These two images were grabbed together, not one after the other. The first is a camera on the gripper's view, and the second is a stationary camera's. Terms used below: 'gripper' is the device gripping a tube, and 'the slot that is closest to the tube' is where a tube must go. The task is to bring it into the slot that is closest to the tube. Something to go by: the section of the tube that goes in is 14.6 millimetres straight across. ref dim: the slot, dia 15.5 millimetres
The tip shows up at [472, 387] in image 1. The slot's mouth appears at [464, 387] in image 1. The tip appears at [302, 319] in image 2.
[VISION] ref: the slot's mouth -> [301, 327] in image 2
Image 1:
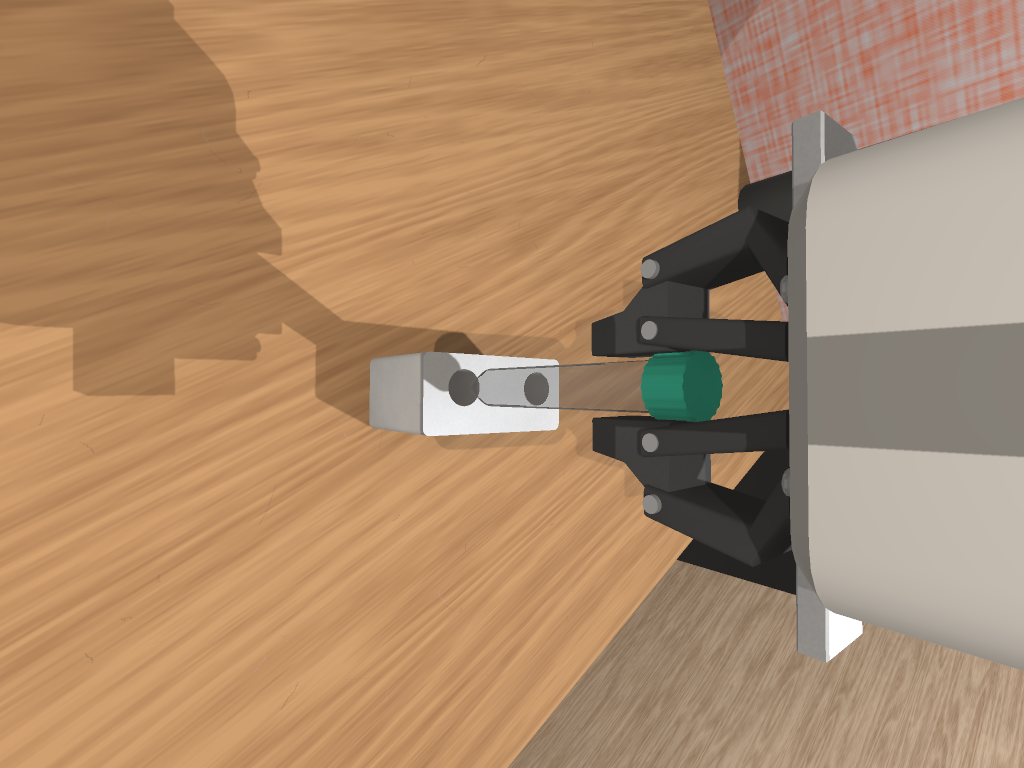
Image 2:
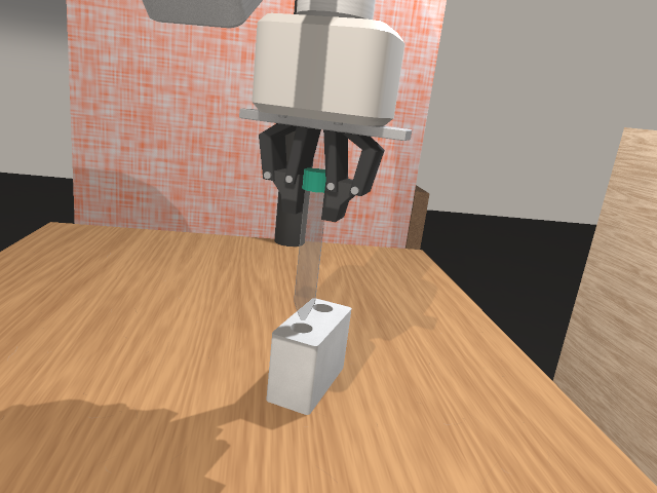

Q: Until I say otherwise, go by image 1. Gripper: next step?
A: It's lined up and straight, so push it straight in.

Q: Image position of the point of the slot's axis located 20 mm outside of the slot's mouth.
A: [492, 387]

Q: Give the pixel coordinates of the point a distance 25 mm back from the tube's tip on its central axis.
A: [511, 387]

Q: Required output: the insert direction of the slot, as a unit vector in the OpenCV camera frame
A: [-0.62, 0.01, 0.78]

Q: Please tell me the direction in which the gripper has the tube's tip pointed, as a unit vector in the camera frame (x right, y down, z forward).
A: [-0.62, 0.01, 0.78]

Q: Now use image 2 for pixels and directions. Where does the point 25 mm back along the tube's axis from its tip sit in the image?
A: [306, 285]

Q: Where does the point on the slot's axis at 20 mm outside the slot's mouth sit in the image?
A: [304, 301]

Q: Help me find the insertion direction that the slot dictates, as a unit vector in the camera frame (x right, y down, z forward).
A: [-0.11, 0.95, 0.29]

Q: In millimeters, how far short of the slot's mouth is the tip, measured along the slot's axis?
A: 6.3 mm

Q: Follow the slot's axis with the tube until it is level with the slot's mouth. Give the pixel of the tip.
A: [301, 327]

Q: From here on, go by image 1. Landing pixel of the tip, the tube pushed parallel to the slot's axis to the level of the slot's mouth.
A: [464, 387]

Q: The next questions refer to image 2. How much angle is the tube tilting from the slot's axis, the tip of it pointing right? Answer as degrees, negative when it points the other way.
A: 0
